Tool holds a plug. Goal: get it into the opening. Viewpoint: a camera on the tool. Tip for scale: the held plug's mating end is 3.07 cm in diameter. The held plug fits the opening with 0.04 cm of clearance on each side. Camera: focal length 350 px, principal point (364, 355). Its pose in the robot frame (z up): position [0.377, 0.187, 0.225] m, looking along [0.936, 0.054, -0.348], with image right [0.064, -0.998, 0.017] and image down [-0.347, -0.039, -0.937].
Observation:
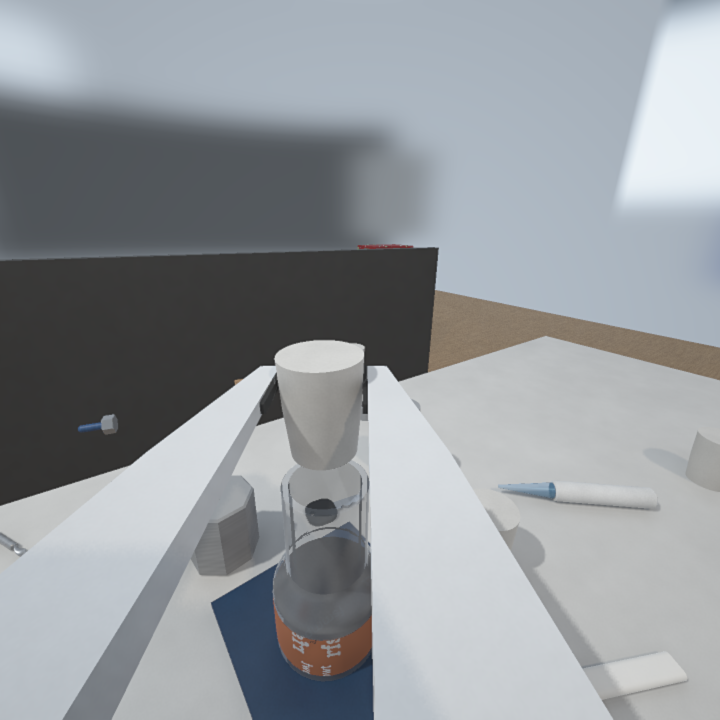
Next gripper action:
It's lined up and straight, so push it straight in.

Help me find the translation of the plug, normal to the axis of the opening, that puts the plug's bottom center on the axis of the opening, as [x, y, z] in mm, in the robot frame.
[0.0, 0.0, 0.0]

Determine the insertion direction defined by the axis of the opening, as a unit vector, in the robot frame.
[0.00, 0.00, -1.00]

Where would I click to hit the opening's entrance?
(325, 481)

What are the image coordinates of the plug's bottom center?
(324, 448)

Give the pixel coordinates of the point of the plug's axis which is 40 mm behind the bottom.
(320, 358)

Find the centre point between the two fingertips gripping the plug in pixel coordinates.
(324, 369)

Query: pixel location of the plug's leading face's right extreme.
(357, 446)

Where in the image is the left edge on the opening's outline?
(288, 484)

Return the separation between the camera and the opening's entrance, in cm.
16.0 cm

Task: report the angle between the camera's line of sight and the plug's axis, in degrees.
54 deg

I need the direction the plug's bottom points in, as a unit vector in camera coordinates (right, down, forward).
[0.00, 0.93, 0.36]

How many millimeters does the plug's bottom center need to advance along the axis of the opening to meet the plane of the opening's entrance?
17 mm

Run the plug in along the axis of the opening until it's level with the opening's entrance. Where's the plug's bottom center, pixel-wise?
(325, 481)

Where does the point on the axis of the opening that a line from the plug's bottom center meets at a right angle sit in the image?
(324, 448)

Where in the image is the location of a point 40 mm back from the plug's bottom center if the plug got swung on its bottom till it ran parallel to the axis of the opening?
(322, 357)

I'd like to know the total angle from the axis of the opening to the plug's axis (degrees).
1 deg
